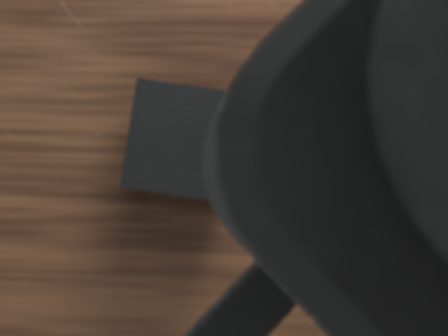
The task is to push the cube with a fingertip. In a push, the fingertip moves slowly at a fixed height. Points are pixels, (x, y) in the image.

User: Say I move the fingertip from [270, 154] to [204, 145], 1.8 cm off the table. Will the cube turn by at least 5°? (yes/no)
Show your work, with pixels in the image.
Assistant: In the image, it goes mostly left.
The center of mass is at [181, 142].
The push's line passes through the center of mass.
Pushing left, through the center of mass, slides it with almost no turn.
Answer: no
